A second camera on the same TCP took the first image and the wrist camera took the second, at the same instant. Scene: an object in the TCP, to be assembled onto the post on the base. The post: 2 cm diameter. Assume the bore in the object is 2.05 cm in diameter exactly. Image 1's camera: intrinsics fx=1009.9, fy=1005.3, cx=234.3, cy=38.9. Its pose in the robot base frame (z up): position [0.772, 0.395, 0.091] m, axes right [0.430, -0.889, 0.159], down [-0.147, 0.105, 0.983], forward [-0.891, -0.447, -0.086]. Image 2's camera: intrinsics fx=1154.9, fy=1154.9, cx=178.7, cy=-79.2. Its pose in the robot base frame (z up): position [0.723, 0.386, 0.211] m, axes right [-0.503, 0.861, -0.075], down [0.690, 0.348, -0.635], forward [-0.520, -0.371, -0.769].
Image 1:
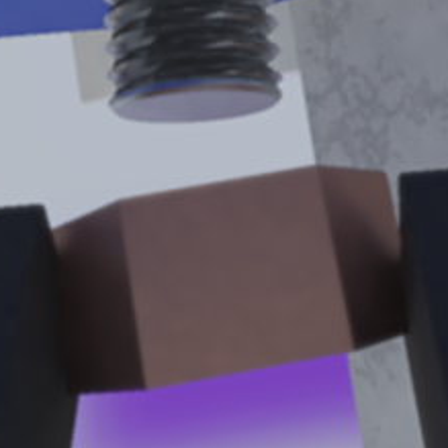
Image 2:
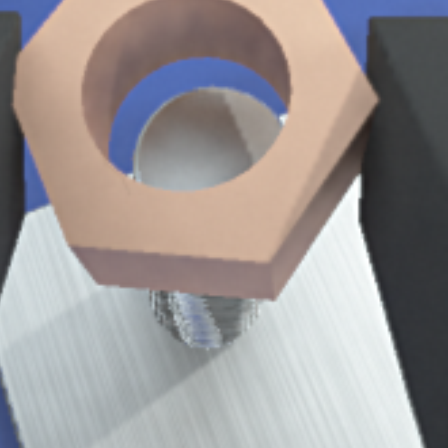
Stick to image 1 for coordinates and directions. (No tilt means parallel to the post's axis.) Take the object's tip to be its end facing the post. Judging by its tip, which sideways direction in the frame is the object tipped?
Left
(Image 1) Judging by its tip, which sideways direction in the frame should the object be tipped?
Right
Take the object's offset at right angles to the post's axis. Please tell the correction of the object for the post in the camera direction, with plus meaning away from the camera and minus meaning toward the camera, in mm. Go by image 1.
+2 mm
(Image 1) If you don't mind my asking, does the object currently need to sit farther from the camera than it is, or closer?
farther
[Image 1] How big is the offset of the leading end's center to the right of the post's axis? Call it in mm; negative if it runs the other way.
2
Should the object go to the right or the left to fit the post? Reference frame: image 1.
It should go to the left.
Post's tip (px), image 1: (196, 108)
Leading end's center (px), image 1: (217, 199)
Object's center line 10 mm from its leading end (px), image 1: (234, 294)
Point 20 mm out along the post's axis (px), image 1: (209, 291)
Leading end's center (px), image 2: (201, 144)
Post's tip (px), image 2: (214, 160)
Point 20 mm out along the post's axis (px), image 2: (218, 100)
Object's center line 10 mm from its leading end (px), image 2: (192, 112)
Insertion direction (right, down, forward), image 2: [0.01, 0.49, 0.87]
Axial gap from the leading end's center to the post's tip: 11 mm
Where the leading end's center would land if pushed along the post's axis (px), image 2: (200, 173)
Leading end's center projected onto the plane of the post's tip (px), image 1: (211, 104)
